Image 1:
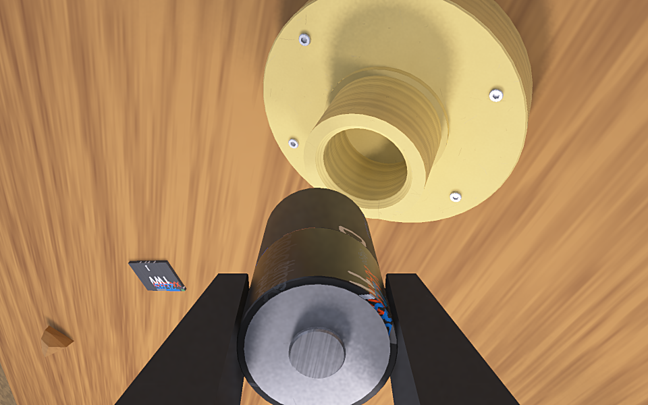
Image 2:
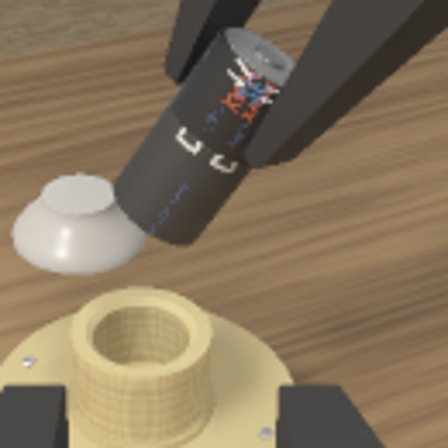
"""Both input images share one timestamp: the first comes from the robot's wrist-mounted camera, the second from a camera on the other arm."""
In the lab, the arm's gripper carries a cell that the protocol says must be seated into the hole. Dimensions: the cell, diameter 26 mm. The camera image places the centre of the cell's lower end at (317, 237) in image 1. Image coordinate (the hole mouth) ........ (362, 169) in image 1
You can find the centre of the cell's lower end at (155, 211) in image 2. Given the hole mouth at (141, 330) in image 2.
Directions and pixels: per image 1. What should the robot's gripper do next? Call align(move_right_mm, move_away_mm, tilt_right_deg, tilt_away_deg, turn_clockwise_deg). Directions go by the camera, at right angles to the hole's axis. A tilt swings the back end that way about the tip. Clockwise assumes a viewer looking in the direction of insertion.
align(2.3, 4.3, -10, 29, 0)
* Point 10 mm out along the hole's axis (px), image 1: (352, 189)
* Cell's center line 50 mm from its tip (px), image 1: (317, 350)
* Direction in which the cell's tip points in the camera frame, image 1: [0.00, -0.30, 0.95]
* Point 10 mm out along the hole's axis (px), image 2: (141, 301)
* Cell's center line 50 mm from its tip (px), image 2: (267, 59)
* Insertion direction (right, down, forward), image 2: [-0.02, 0.82, 0.57]
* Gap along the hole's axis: 36 mm
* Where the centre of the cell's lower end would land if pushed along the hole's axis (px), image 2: (153, 321)
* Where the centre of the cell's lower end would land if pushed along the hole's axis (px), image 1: (360, 156)
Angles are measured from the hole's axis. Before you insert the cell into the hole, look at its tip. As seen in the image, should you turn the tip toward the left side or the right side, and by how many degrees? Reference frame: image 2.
The right side, 31 degrees
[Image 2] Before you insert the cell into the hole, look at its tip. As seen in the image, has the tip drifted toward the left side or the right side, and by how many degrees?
The left side, 31 degrees
